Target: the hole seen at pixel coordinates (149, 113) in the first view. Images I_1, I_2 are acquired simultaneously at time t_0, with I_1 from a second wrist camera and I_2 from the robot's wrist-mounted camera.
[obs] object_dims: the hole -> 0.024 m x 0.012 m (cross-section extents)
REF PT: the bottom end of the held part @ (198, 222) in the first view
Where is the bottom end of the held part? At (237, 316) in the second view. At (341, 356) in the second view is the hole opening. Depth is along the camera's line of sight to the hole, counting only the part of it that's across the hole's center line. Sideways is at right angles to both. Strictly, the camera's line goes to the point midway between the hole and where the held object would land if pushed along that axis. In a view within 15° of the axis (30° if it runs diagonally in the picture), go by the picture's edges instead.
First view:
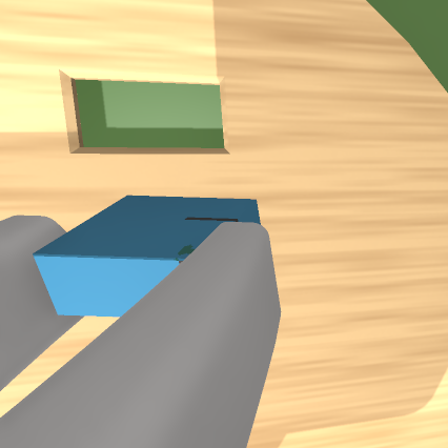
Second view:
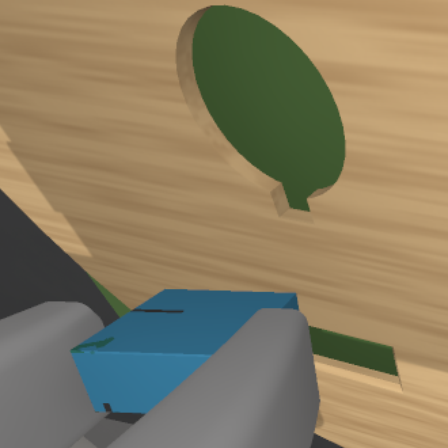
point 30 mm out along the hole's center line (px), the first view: (83, 90)
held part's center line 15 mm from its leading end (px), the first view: (150, 265)
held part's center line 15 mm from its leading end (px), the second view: (189, 361)
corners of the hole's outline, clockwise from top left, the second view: (283, 323), (388, 349), (397, 388), (299, 361)
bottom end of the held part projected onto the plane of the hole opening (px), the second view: (278, 276)
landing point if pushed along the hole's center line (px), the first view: (209, 216)
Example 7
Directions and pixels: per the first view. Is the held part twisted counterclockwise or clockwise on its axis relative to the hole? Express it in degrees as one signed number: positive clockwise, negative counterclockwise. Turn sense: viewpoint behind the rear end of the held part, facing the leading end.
-1
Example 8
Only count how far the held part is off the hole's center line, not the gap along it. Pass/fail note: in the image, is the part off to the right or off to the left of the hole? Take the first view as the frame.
Off to the right
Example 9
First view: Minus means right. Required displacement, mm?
8.5 mm
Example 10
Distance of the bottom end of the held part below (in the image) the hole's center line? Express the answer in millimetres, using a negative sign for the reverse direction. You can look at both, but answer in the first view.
19.0
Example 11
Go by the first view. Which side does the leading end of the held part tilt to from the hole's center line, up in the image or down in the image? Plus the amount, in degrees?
18° up
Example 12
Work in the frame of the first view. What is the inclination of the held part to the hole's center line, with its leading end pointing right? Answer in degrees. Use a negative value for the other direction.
17
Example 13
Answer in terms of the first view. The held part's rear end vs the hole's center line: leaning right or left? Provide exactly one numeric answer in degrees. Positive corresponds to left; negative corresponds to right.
17
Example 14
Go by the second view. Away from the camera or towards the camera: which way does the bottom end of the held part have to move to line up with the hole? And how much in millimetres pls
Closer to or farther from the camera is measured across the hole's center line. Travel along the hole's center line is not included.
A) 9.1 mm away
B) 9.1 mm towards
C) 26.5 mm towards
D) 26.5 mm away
A
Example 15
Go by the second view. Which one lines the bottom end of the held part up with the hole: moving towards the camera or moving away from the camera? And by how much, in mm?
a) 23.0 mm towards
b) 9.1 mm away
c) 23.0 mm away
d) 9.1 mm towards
b
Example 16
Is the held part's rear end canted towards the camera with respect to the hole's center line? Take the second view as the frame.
yes
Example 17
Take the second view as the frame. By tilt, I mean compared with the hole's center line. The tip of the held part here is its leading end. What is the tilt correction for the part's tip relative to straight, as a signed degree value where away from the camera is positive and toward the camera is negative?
-25°
